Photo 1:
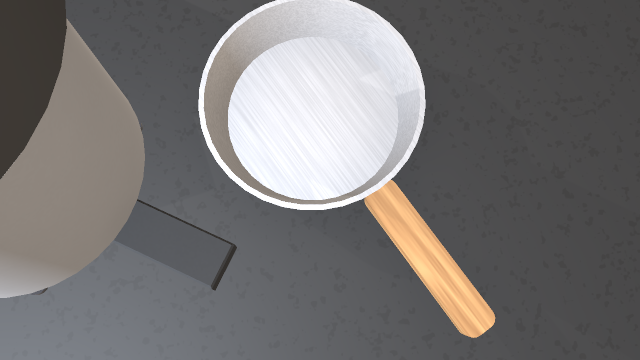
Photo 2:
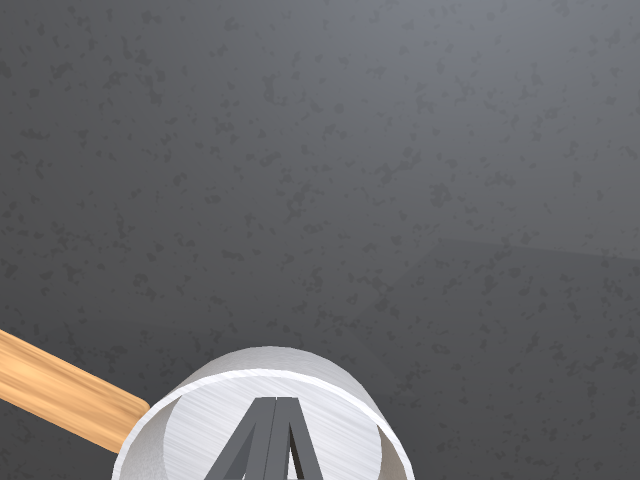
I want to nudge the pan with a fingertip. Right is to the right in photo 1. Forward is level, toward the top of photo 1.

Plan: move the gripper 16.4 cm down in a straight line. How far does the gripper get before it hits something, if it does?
About 14.8 cm
